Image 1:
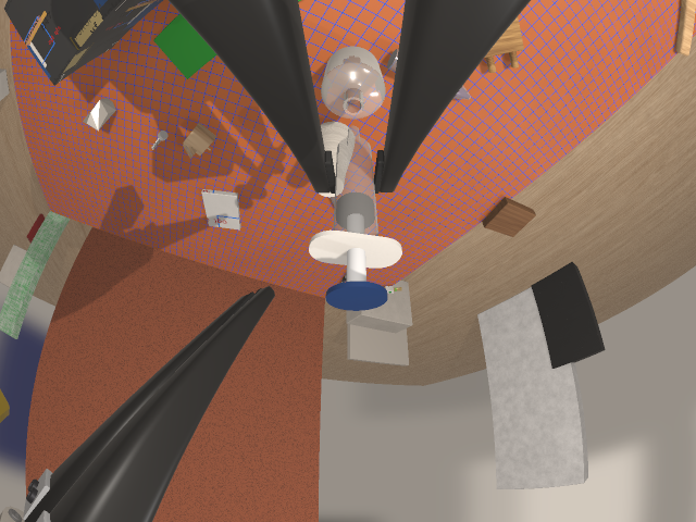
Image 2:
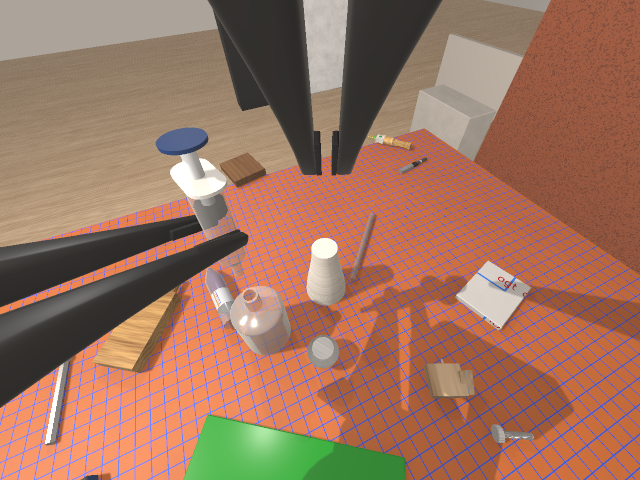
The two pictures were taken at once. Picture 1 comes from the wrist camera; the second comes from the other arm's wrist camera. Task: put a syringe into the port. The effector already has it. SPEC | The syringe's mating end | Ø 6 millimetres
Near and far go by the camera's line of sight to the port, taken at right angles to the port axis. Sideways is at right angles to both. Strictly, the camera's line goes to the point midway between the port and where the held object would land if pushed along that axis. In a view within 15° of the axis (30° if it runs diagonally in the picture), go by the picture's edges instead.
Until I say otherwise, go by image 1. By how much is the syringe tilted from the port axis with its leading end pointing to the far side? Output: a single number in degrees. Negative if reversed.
-3

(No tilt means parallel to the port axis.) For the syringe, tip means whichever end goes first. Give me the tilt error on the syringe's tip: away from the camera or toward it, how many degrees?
Toward the camera, 3°

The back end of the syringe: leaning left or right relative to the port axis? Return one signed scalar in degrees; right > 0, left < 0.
0

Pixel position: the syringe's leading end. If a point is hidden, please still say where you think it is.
[353, 130]

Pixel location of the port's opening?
[353, 106]

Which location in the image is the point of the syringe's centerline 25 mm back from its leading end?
[354, 163]

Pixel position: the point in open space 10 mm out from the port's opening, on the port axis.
[353, 114]

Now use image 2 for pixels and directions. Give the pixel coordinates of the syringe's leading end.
[239, 273]

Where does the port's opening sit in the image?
[249, 295]

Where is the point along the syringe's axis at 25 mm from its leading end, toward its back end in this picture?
[227, 245]

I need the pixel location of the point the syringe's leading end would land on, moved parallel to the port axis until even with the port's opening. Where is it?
[250, 294]

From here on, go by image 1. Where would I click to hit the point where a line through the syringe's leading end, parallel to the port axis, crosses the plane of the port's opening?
[353, 106]
